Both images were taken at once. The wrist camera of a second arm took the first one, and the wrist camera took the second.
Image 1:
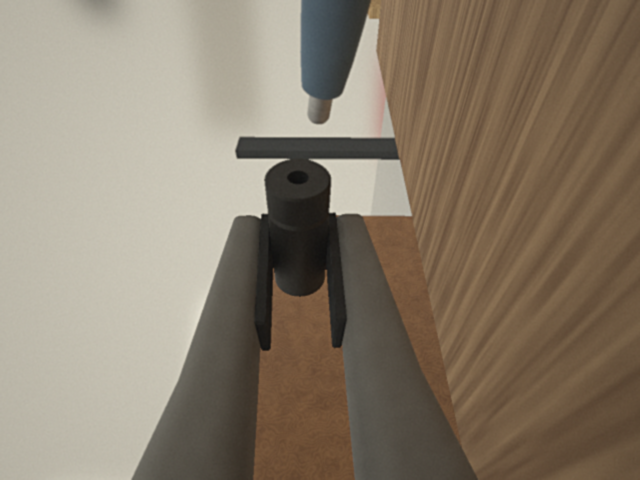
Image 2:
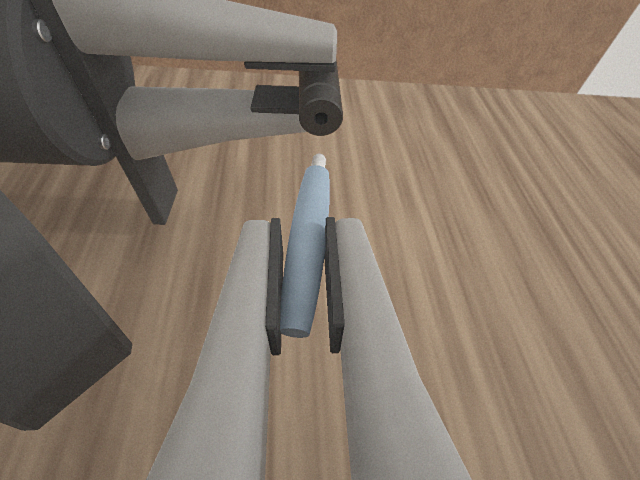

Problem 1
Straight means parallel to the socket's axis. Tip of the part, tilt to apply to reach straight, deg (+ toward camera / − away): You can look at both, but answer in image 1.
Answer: 8°
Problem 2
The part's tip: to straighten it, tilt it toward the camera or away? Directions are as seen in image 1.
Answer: Toward, by 8°.
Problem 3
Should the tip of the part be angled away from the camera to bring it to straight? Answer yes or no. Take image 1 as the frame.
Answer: no
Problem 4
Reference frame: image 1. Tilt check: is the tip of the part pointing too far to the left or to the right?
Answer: left
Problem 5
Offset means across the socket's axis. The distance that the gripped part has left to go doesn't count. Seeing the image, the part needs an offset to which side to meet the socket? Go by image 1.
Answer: The left
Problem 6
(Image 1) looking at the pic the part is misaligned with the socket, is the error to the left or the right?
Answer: to the right
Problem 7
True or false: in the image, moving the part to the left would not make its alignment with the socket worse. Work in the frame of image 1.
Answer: True
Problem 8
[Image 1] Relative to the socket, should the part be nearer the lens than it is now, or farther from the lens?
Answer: Farther
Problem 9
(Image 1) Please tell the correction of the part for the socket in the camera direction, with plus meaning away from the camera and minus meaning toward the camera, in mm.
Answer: +1 mm
